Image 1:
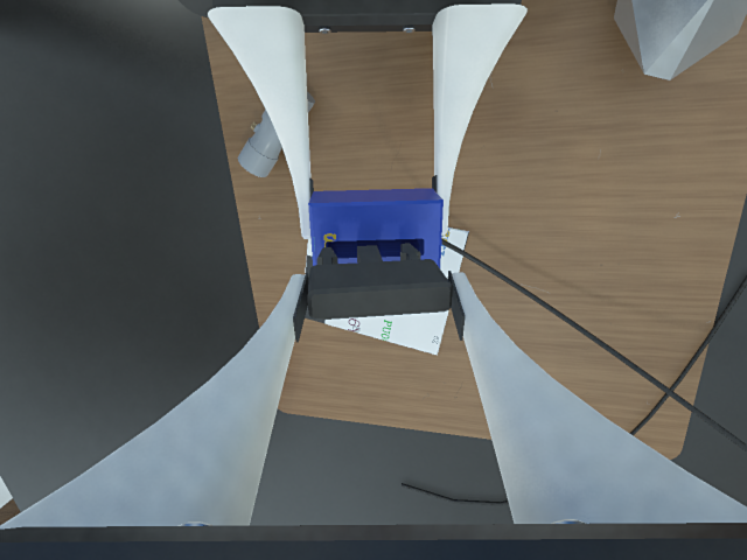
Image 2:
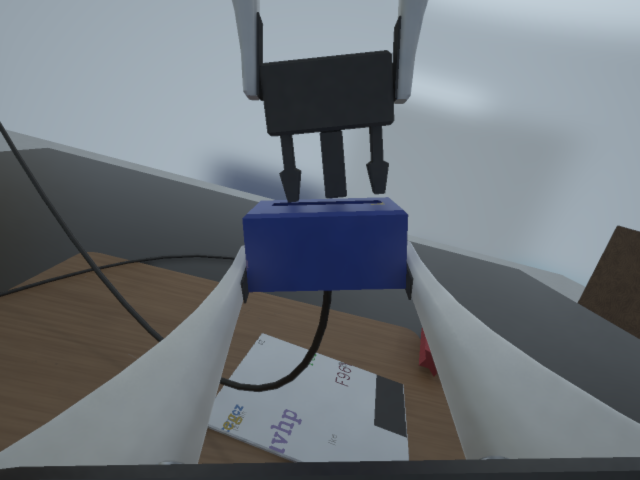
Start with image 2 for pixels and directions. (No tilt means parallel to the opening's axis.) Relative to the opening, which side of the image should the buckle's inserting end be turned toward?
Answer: Left
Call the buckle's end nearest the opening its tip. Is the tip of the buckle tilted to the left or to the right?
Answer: The tip is tilted to the right.
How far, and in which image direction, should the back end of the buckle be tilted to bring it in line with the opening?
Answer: 4° to the right
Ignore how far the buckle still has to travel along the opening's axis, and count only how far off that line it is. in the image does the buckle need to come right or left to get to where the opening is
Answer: left
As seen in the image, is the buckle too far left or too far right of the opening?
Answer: Too far right
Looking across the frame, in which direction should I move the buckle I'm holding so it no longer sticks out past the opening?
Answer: To the left.
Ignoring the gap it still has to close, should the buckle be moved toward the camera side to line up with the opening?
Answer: Yes
